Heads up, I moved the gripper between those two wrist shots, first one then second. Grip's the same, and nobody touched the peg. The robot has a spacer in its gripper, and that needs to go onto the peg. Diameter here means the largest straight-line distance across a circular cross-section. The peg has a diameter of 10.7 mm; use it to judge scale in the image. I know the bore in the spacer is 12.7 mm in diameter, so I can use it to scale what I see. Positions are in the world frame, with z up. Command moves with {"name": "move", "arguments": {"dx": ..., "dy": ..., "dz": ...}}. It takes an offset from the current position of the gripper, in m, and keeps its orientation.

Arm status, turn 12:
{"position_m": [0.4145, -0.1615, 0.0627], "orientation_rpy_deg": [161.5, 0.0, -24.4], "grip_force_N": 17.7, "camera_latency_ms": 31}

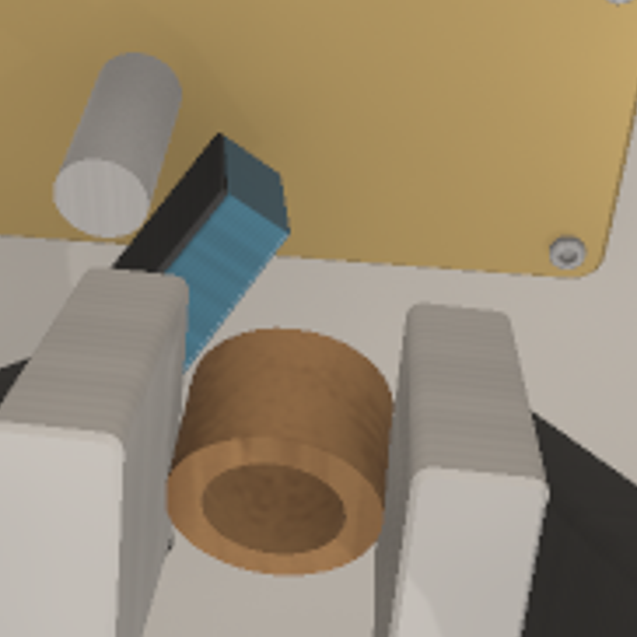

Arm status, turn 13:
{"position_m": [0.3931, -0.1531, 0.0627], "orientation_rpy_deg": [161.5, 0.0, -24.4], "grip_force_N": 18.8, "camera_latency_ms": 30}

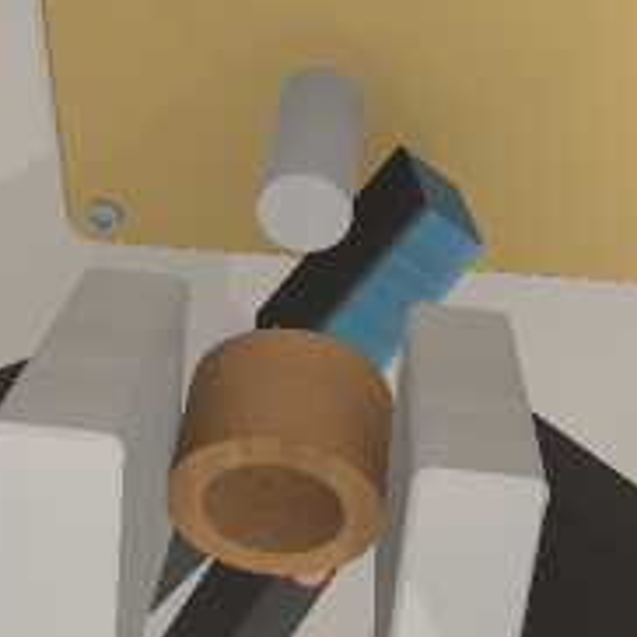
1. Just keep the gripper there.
{"name": "move", "arguments": {"dx": 0.0000, "dy": 0.0000, "dz": 0.0000}}
